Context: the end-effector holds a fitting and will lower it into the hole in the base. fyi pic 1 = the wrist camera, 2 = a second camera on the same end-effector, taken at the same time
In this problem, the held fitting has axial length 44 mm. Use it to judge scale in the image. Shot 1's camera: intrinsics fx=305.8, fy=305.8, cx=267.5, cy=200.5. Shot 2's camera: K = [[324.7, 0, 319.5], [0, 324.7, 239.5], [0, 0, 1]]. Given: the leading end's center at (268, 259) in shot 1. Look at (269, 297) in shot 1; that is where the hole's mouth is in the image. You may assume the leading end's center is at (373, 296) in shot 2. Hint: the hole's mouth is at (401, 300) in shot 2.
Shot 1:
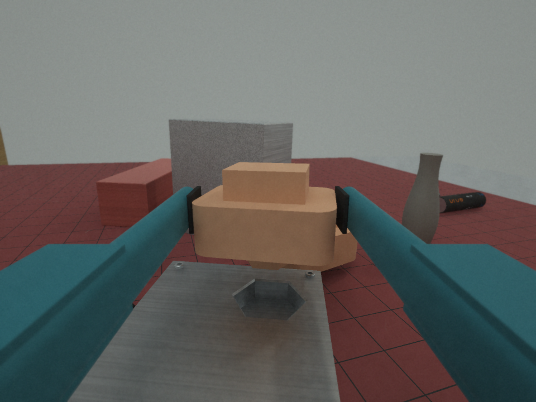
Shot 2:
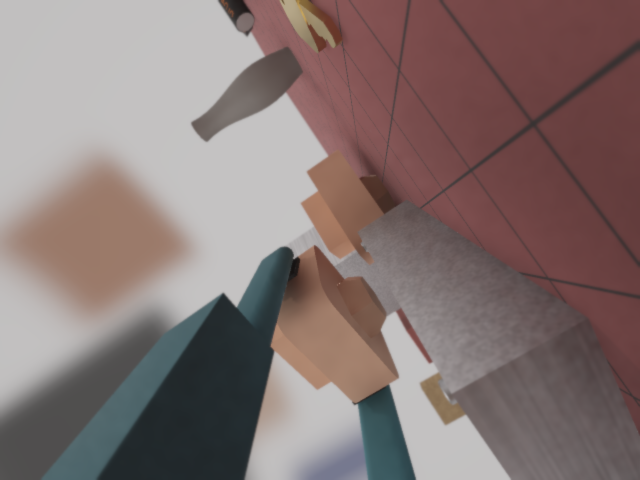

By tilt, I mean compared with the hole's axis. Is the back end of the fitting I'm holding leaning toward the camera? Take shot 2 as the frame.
No.
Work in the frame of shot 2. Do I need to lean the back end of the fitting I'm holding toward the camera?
Yes.
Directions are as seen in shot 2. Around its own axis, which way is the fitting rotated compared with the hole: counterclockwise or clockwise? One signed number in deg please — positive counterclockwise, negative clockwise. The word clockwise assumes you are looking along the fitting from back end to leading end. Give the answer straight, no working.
-5
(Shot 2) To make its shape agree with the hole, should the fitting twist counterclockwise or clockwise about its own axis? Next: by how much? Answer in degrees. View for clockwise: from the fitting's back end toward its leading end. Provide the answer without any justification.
5 deg counterclockwise
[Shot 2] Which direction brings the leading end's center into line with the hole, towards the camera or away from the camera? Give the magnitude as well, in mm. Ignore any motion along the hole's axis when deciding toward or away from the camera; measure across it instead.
14 mm towards
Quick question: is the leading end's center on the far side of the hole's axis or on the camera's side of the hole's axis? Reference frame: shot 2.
Far side
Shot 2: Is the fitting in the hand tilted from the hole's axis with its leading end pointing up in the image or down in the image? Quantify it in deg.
1 deg up
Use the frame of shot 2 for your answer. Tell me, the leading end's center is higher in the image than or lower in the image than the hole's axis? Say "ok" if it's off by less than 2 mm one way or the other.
Higher
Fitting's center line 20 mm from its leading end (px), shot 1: (268, 219)
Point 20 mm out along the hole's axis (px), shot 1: (270, 254)
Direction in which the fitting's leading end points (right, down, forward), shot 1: [0.00, 0.97, 0.25]
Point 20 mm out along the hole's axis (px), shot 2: (357, 327)
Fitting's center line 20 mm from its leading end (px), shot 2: (336, 320)
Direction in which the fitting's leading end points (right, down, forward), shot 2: [0.81, -0.56, -0.17]
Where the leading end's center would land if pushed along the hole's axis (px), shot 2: (392, 285)
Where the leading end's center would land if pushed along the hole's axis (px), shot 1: (268, 277)
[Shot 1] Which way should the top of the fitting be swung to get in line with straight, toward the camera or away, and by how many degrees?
Toward the camera, 2°
